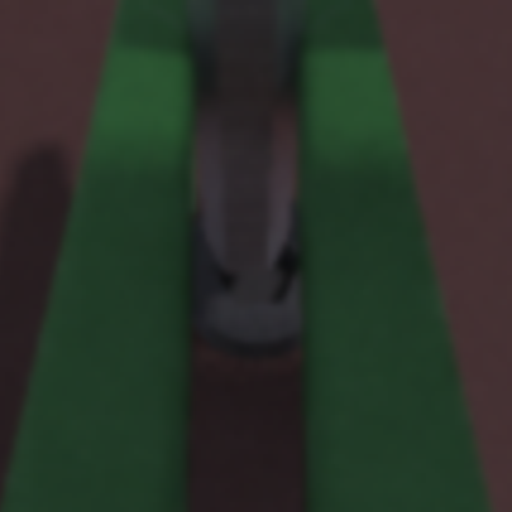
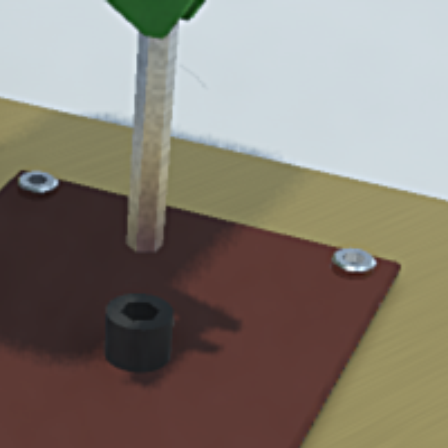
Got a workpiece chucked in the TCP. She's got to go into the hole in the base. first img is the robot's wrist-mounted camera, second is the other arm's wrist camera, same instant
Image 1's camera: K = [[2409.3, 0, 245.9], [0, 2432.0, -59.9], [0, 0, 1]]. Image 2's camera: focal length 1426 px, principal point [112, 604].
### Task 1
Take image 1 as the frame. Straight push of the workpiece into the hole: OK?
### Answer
No. Turn the workpiece 6° counterclockwise, as seen from its top. Shift the workpiece 0.6 mm right. Then push it straight in.
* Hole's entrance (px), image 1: [257, 266]
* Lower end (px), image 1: [246, 238]
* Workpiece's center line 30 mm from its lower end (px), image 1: [246, 74]
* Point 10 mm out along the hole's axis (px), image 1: [258, 225]
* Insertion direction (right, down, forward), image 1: [0.00, 0.32, 0.95]
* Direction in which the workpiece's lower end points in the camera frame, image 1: [0.00, 0.32, 0.95]
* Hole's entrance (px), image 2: [140, 311]
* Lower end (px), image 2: [144, 246]
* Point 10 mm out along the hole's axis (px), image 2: [145, 235]
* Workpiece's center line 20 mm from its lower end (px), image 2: [155, 75]
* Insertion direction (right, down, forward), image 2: [-0.04, 0.73, 0.68]
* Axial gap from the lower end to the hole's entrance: 8.2 mm
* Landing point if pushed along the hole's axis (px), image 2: [140, 308]
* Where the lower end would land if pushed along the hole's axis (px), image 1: [246, 271]
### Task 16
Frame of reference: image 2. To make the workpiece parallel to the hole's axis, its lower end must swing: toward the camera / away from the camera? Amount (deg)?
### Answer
0°
